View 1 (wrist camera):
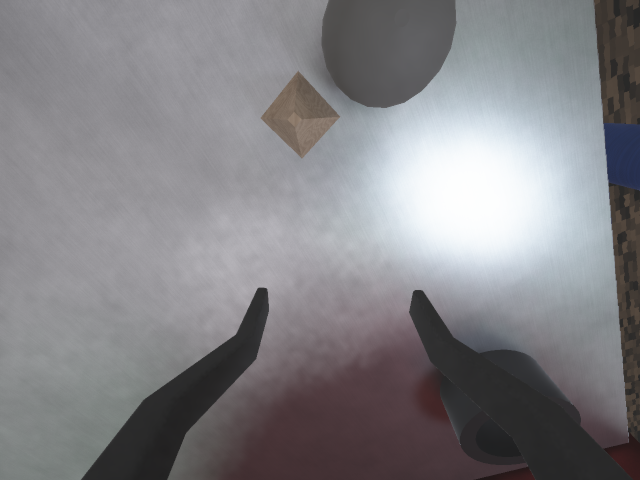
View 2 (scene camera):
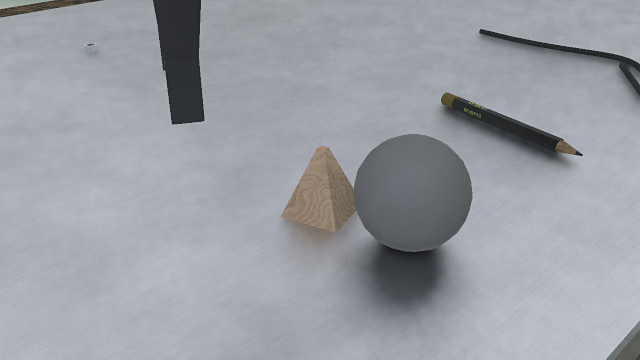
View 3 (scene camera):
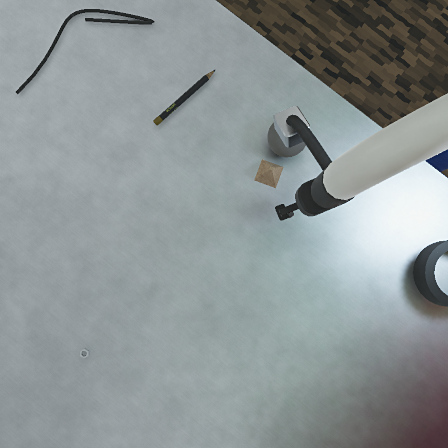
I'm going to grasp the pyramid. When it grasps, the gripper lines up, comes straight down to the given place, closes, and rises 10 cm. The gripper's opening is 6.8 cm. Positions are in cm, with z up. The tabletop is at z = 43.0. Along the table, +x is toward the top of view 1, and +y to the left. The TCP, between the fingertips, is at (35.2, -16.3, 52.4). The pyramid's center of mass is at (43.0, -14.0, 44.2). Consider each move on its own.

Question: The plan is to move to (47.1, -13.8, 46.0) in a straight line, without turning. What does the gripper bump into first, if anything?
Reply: The ball

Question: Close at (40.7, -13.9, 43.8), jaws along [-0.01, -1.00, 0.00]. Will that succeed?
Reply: No

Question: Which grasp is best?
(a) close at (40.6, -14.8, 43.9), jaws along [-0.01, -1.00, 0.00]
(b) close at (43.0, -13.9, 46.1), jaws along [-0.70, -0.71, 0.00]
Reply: (b)

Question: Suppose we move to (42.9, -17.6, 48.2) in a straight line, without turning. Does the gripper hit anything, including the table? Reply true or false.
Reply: false

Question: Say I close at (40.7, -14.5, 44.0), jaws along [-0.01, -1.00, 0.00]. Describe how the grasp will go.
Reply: It slips out as the fingers close.

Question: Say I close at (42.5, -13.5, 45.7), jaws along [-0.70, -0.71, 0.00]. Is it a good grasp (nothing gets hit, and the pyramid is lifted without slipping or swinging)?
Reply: Yes.

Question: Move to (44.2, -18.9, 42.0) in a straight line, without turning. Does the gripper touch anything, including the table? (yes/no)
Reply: yes
